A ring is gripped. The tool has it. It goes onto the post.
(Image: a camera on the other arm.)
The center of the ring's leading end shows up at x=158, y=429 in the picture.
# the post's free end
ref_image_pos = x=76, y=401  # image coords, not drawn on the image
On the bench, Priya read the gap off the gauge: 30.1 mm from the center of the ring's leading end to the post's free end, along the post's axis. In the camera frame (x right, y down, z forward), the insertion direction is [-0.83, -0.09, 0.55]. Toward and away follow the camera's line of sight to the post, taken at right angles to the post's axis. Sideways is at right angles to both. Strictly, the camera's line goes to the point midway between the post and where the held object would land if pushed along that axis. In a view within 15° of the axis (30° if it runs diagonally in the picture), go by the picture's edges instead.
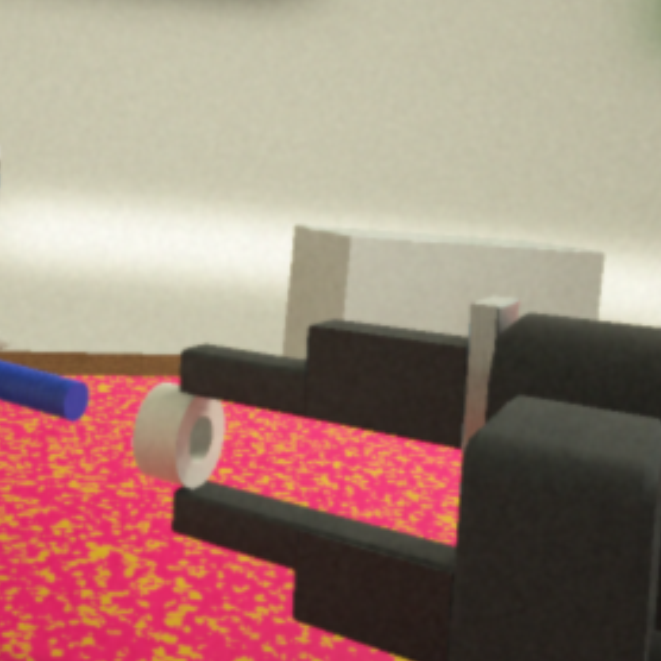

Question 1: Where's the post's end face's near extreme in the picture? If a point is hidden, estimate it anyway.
x=65, y=398

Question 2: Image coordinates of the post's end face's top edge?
x=82, y=381

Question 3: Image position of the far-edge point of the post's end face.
x=88, y=404

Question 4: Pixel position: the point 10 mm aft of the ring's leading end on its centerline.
x=189, y=436

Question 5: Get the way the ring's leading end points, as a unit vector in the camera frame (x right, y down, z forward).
[-0.83, -0.05, 0.55]

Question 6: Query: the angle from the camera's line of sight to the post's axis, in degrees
54 degrees

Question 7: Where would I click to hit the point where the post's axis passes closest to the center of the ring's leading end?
x=161, y=425

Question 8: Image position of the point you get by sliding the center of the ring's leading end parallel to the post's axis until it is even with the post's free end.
x=73, y=405

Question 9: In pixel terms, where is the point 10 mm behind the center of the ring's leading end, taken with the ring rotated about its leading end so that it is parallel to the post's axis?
x=189, y=437

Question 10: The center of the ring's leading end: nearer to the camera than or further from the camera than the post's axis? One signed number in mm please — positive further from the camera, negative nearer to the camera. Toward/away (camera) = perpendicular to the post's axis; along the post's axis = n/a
-1

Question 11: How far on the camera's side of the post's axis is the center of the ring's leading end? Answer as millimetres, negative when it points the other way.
+1

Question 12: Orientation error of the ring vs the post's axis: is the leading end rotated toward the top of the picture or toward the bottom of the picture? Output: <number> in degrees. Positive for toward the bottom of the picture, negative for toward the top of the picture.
+2

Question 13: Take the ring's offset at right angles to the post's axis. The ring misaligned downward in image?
Yes

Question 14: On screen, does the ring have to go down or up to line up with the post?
Up
